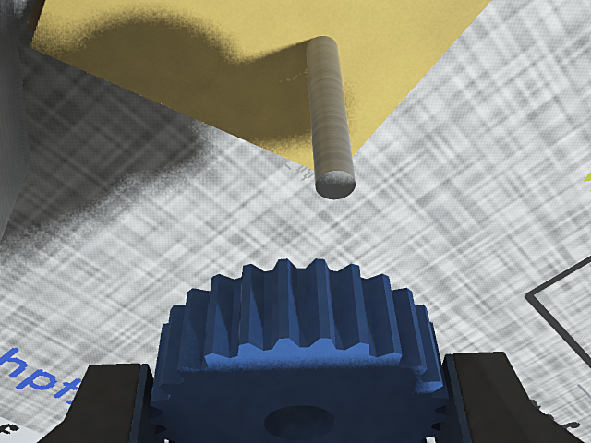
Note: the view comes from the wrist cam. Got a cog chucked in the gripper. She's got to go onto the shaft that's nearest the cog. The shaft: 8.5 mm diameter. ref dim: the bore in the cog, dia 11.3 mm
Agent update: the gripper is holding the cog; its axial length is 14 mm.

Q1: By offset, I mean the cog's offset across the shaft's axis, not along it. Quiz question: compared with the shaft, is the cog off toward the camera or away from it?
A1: Away from it
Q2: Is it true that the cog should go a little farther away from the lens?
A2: No
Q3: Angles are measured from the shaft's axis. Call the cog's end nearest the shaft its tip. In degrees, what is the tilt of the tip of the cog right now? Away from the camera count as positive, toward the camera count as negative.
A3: +2.9°
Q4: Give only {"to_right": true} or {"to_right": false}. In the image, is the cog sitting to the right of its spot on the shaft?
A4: {"to_right": false}
